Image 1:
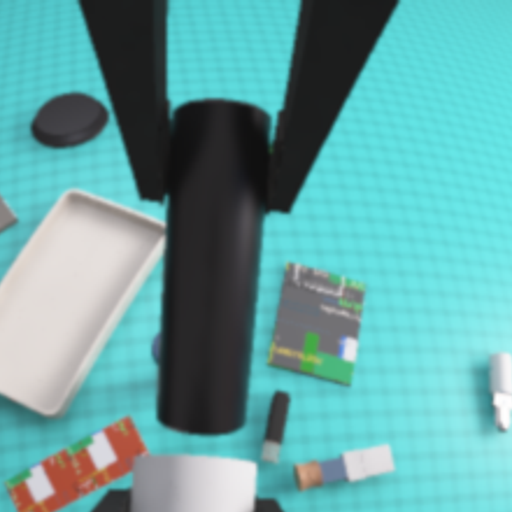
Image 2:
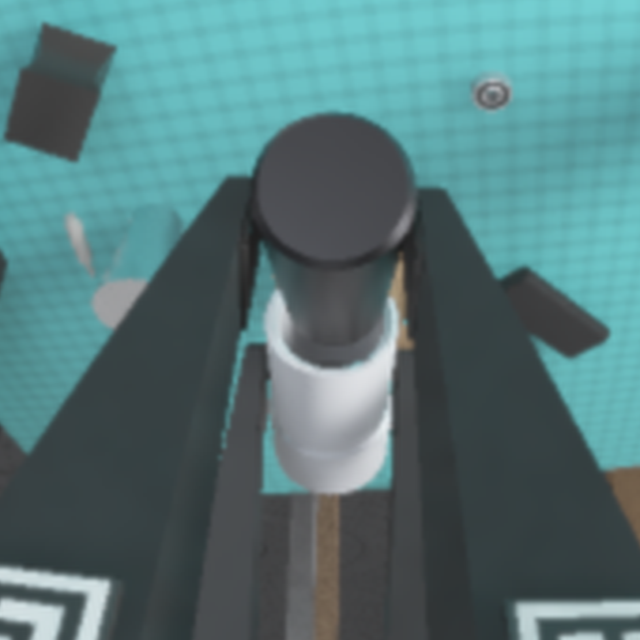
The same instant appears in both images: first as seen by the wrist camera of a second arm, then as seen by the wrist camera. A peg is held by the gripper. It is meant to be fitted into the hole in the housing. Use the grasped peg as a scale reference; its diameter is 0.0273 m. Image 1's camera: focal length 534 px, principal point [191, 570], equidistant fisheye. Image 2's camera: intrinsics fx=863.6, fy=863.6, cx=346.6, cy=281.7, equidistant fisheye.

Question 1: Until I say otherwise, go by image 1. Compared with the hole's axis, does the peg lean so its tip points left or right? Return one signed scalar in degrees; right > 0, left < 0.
-0.3
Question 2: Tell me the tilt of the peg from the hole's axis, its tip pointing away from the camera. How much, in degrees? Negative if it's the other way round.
+24.6
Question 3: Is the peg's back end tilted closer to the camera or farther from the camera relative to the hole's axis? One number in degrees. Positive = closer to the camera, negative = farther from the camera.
+24.6
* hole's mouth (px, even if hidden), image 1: [194, 461]
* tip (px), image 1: [200, 423]
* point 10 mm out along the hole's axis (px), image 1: [197, 428]
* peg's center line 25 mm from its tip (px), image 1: [206, 342]
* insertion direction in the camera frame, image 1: [-0.06, 0.99, 0.13]
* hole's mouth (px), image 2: [331, 319]
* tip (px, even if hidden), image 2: [335, 296]
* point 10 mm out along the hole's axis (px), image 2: [331, 298]
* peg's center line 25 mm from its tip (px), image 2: [335, 277]
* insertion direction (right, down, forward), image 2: [-0.02, 0.59, 0.81]
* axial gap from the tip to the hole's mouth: 11.4 mm
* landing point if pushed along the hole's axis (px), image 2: [335, 320]
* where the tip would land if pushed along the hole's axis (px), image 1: [198, 461]
